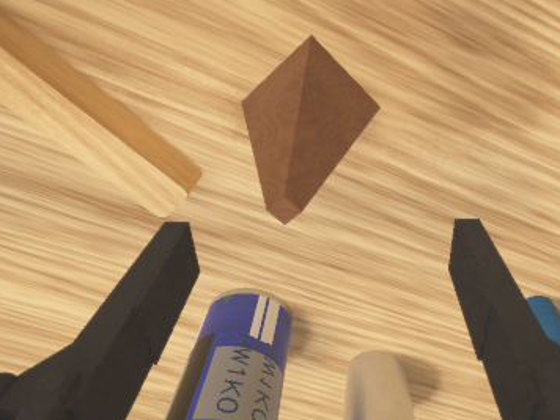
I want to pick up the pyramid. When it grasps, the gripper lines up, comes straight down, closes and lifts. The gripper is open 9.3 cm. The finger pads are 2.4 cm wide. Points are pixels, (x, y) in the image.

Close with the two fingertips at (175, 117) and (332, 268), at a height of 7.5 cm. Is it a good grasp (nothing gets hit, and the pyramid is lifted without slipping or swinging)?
Yes
